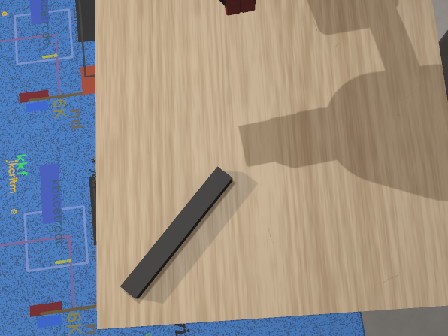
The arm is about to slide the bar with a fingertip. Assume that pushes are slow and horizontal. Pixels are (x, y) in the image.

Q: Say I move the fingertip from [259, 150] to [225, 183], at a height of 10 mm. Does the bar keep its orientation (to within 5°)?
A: Yes
